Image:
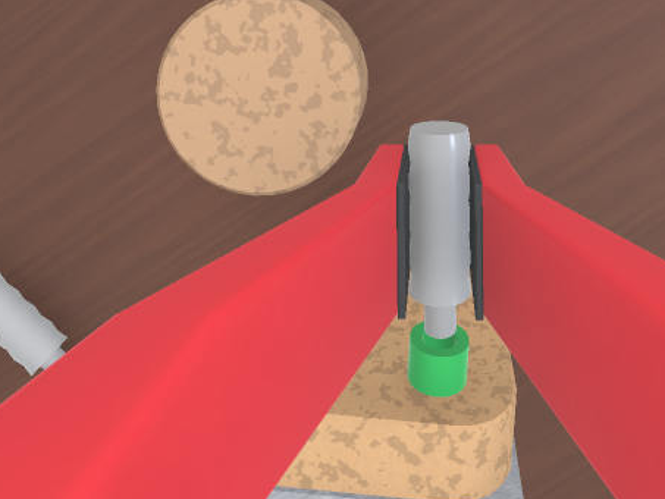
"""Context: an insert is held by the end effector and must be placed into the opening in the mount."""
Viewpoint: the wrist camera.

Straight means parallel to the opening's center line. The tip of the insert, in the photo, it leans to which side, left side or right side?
right
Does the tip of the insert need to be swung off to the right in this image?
No.
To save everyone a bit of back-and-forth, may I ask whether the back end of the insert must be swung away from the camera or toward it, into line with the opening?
Toward
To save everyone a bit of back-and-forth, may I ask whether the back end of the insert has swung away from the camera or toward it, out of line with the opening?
Away
